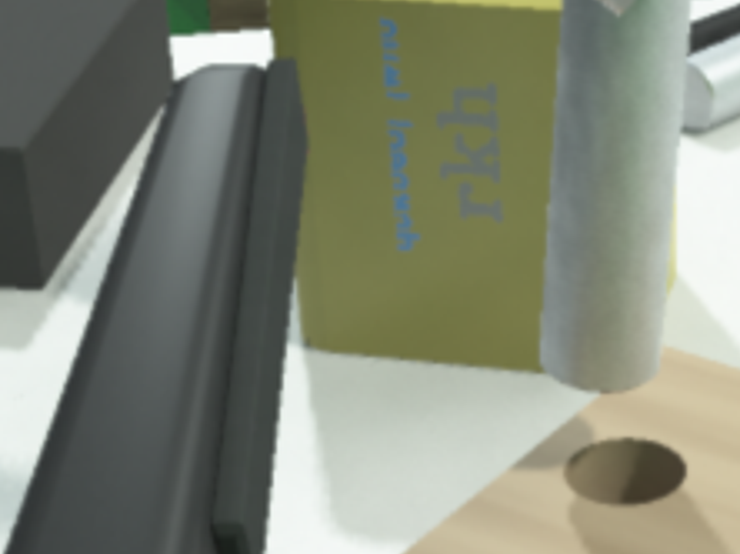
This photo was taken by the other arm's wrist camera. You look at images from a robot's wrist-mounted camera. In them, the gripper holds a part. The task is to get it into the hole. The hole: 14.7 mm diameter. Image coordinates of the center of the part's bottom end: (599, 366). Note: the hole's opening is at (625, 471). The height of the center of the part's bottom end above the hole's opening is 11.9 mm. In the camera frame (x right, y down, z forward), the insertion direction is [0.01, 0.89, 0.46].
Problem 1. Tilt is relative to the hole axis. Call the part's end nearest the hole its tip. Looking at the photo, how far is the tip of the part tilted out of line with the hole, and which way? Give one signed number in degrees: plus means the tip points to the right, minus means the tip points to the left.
-5°
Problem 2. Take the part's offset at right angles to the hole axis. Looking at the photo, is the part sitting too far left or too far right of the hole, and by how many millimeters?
Too far left, 2.8 mm
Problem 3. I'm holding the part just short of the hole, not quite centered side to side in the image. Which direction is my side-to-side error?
Leftward.
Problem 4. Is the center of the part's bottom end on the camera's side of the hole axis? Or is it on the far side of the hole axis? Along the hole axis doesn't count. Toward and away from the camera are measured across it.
far side
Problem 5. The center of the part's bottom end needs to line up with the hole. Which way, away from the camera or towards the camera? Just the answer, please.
towards
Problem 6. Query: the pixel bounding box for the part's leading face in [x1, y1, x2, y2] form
[544, 340, 653, 393]
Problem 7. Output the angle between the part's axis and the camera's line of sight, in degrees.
61 degrees
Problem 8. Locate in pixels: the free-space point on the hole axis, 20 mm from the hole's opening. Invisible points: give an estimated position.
(621, 325)
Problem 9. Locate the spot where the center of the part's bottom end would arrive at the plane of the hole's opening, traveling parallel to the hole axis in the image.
(601, 450)
